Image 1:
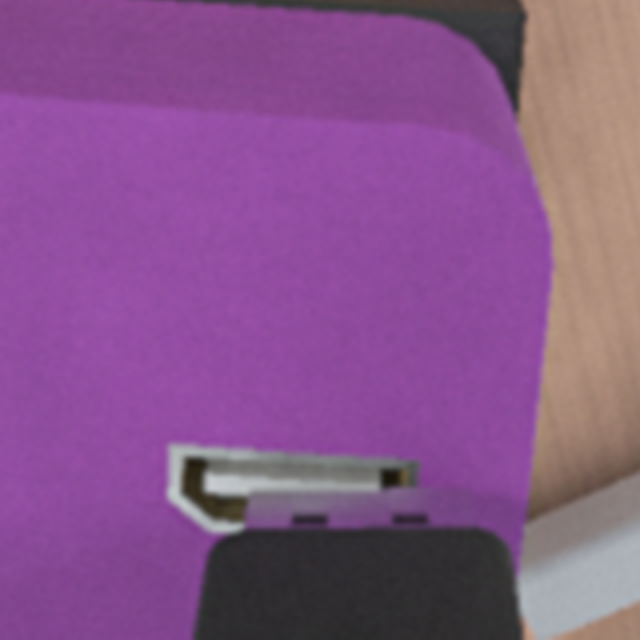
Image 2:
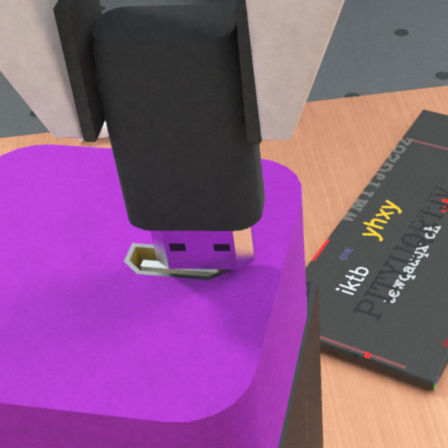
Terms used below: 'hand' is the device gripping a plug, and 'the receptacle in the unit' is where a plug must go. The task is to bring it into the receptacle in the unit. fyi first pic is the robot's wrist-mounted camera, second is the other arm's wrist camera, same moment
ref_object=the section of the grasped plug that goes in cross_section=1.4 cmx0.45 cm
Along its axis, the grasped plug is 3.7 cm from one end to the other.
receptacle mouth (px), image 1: (292, 495)
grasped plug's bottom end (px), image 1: (361, 517)
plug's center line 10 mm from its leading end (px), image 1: (359, 597)
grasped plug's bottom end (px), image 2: (206, 259)
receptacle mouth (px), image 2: (178, 262)
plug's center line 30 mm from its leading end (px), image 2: (174, 73)
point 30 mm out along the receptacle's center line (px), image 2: (148, 81)
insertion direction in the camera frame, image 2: [0.05, 0.76, 0.65]
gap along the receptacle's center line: 0.0015 m
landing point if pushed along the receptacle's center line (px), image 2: (207, 267)
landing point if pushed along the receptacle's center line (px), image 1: (360, 506)

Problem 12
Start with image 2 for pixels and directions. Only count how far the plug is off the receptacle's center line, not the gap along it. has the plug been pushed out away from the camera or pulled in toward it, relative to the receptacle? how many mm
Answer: pulled in toward the camera, 2.1 mm

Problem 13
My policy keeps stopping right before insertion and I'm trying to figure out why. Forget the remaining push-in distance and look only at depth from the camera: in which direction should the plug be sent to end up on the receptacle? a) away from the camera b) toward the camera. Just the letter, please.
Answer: a

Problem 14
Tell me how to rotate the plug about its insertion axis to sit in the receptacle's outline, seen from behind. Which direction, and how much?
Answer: Clockwise, 5.0 degrees

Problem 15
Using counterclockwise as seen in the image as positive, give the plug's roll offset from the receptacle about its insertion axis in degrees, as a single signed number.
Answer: 5.0

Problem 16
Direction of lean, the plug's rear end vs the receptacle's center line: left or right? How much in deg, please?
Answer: left, 1.2°

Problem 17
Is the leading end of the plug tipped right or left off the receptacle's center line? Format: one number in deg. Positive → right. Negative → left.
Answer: 1.2

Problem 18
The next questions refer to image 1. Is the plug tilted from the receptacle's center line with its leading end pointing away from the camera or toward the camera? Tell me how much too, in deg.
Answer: away, 0.6°
